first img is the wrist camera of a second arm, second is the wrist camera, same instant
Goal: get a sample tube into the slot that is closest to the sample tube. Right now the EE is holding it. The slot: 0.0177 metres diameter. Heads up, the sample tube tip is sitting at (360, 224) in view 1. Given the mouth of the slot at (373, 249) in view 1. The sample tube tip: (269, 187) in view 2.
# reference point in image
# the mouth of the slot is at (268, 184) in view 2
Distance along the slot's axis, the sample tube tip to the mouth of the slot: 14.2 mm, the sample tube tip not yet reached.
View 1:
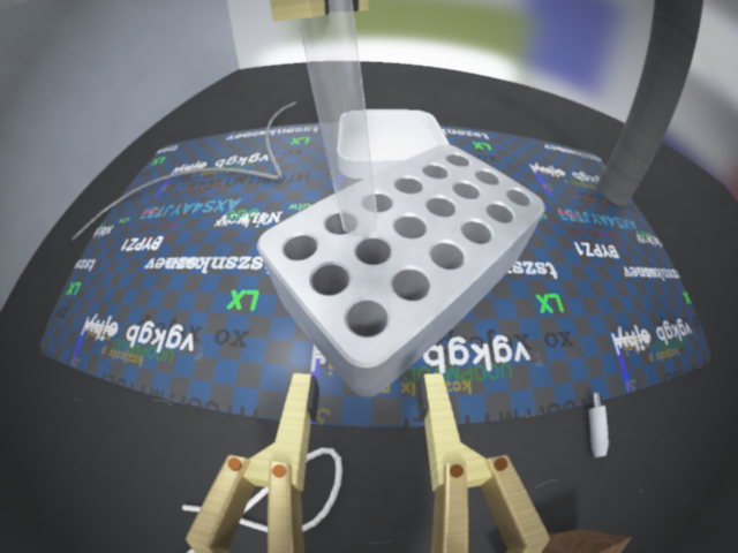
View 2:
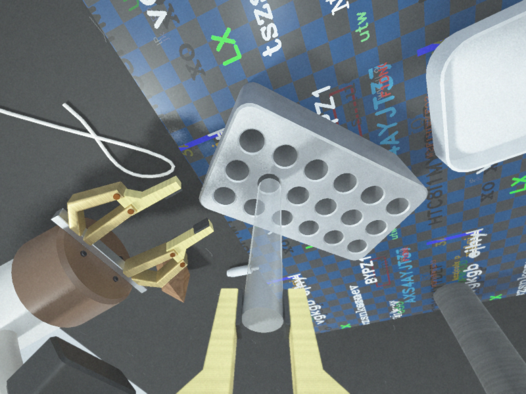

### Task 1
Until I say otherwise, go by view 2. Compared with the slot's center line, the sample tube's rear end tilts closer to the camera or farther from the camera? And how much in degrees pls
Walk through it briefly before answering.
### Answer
If it were straight, the sample tube would be seen about 34° from end-on
It's seen about 30° from end-on
Its rear end leans 34 - 30 = 4° closer to the camera, so its tip points farther from the camera
Answer: Closer, 4°
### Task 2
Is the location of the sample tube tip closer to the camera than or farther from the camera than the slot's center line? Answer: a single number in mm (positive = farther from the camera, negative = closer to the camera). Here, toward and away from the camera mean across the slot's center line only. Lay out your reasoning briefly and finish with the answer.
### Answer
View 2: tip at (269, 187), slot at (268, 184)
View 1: tip at (360, 224), slot at (373, 249)
Let g be the gap along the axis, d the offset away from view 2's camera, and s the offset to the right in view 2
s ≈ 0.5 mm
In view 2 it looks 2.3 mm out along the axis: 0.55 g + 0.83 d = 2.3
In view 1 it looks 11.3 mm out along the axis: 0.66 g - 0.26 d + 0.71 s = 11.3
Solving: g = 14.0 mm, d = -6.5 mm
Answer: -6.5
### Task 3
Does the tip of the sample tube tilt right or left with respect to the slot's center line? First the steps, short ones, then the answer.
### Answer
Tip at (269, 187)
50 mm back along its center line: (267, 232)
If it were straight, that would be at (271, 238)
The difference has a component of 4.2 px left
At about 1.81 px/mm, that's 4.2 / 1.81 = 2.3 mm
Its rear end leans asin(2.3 / 50) = 3° that way, so its tip points right
Answer: Right
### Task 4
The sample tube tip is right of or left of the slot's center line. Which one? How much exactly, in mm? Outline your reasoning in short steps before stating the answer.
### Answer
Tip at (269, 187), slot at (268, 184)
Gap along the axis ≈ 14.2 mm
Pushed straight in, it lands at (269, 177)
Its miss has a component of 0.6 px right
Scale that way ≈ 1.31 px/mm
Offset = 0.6 / 1.31 = 0.5 mm
Answer: Right, 0.5 mm
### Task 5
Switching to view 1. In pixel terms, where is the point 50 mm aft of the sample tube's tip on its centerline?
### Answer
(344, 126)
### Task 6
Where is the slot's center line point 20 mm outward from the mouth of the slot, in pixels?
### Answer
(373, 219)
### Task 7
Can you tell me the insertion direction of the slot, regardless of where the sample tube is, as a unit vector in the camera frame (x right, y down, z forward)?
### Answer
[0.01, 0.58, 0.81]
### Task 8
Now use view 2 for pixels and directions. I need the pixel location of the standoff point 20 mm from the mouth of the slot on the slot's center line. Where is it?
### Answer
(269, 200)
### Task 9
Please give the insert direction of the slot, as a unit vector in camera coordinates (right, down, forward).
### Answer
[0.00, -0.59, 0.81]
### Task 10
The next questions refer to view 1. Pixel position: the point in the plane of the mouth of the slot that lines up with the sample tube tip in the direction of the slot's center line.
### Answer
(361, 245)
